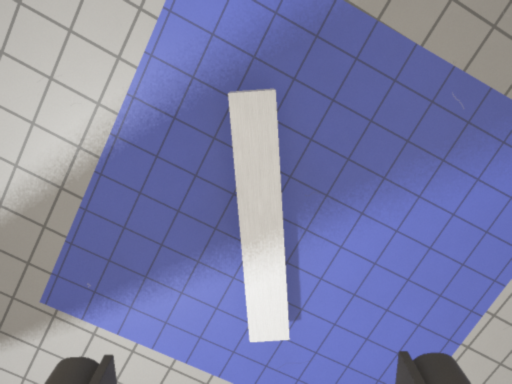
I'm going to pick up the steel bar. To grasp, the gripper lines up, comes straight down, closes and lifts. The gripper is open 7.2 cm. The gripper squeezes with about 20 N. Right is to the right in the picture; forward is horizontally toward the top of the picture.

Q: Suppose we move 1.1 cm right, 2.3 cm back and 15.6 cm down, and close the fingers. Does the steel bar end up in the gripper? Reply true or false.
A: true

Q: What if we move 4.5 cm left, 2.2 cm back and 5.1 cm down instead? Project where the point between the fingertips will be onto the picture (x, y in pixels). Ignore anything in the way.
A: (141, 324)
